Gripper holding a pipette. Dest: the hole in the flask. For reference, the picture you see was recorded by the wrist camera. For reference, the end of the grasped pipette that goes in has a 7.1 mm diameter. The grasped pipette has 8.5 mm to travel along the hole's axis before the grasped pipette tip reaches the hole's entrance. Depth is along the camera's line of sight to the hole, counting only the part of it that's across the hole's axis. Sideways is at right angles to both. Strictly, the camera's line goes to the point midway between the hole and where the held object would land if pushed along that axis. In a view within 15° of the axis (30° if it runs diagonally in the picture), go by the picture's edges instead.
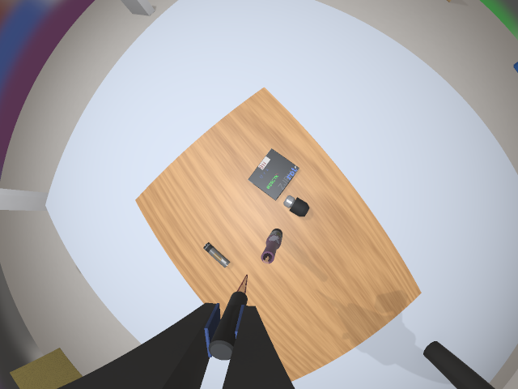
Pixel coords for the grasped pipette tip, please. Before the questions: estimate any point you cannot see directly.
(246,275)
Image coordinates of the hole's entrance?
(267,257)
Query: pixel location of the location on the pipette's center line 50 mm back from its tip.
(239,298)
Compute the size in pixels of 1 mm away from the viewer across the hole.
1.1
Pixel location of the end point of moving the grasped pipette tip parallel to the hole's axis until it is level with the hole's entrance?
(248,272)
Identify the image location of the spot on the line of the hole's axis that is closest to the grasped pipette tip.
(266,260)
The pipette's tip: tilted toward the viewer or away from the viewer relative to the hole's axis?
away
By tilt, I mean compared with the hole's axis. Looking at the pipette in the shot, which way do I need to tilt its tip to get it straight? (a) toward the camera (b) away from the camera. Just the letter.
a
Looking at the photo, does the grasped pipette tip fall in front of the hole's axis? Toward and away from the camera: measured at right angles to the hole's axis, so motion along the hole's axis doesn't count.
no
